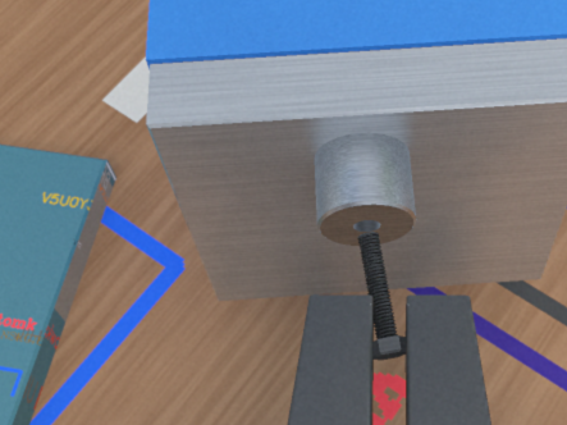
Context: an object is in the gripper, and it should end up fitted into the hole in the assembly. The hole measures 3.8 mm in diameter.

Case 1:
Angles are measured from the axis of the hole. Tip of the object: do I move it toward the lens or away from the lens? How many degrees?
Away from the lens, 8°
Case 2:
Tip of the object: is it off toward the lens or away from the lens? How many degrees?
Toward the lens, 8°
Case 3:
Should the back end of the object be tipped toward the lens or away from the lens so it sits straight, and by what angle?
Toward the lens, 8°
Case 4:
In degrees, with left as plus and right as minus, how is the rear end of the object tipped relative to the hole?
-6°
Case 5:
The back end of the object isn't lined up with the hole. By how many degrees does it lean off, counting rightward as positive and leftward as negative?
+6°
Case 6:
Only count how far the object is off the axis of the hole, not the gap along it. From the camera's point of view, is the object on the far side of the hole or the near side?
The near side
